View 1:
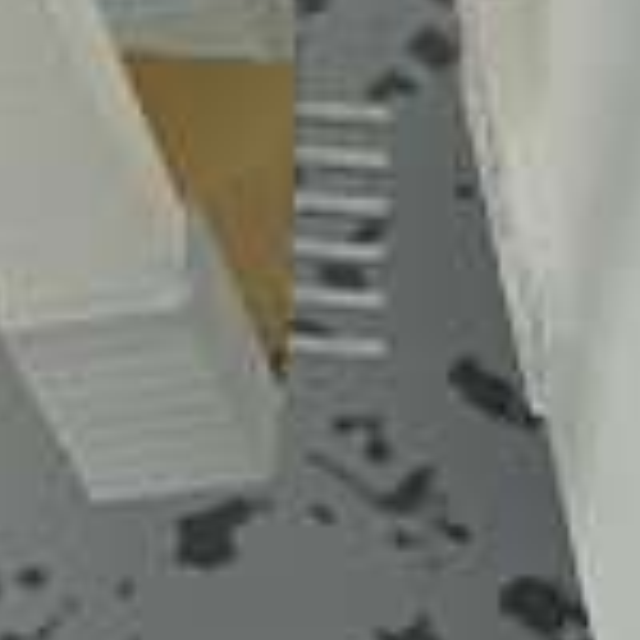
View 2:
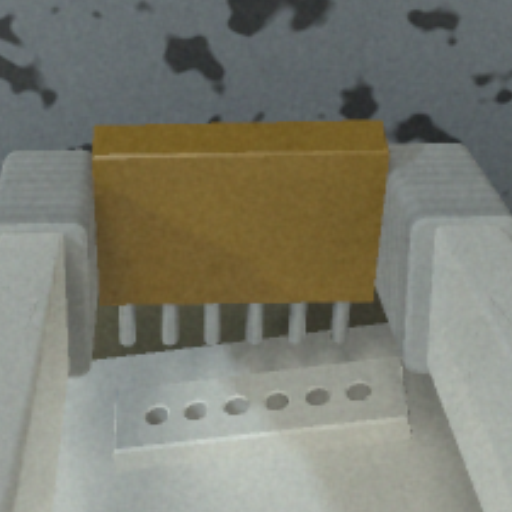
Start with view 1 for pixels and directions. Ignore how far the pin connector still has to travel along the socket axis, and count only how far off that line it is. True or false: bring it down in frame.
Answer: False
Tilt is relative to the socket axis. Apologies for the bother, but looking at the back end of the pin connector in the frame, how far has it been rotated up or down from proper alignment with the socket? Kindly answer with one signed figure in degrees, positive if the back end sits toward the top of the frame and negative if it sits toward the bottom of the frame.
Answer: +9°
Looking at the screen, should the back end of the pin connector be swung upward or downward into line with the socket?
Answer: downward
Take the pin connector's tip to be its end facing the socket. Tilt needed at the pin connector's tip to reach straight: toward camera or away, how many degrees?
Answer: Away, 7°
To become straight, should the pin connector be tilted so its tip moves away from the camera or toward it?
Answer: It should be tilted so its tip moves away from the camera.
